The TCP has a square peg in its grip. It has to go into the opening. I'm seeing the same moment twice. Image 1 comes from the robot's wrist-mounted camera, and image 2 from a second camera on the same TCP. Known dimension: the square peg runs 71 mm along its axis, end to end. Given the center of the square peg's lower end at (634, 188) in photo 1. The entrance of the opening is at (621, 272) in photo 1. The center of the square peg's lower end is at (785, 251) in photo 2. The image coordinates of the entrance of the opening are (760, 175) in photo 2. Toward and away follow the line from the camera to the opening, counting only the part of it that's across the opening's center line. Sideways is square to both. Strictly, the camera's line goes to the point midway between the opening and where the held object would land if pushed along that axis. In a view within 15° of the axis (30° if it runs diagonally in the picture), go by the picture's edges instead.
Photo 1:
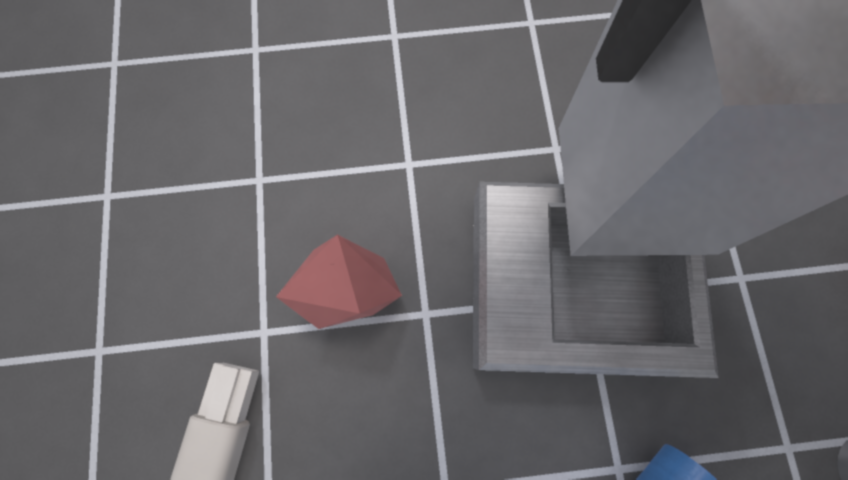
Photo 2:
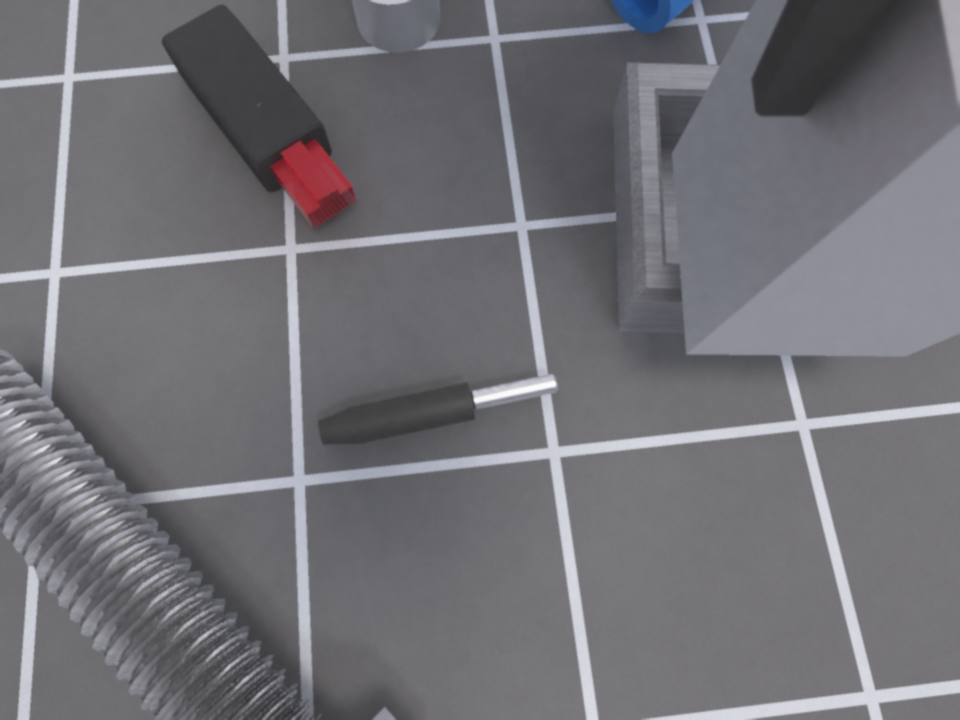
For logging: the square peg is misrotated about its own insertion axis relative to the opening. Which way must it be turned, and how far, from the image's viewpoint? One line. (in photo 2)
clockwise 1.8 degrees
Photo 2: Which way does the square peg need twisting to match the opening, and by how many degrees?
Clockwise, 1.8°
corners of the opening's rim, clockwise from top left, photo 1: (551, 205), (682, 209), (696, 343), (555, 339)
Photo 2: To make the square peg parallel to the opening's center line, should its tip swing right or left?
right
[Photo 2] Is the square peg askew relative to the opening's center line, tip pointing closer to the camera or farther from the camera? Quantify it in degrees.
farther, 1.3°
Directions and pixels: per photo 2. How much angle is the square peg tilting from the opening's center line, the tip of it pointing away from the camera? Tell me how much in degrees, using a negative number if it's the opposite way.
1.3
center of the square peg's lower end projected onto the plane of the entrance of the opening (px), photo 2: (764, 275)
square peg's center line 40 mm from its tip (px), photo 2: (922, 127)
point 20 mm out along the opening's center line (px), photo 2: (801, 113)
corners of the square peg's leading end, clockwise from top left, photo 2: (672, 153), (876, 157), (905, 356), (686, 354)
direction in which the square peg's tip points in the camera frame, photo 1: [0.04, 0.29, 0.96]
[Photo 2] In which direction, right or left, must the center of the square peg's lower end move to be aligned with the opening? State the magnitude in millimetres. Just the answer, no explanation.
left, 12.4 mm
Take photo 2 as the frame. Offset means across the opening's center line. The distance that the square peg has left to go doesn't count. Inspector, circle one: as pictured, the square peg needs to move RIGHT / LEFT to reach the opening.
Left
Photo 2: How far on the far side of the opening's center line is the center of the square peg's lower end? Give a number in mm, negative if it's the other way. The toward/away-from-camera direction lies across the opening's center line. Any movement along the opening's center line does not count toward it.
-18.3
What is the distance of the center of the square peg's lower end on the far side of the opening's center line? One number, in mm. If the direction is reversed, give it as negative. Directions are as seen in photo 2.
-18.3
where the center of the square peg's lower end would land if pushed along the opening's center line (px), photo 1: (619, 200)
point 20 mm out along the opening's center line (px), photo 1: (654, 258)
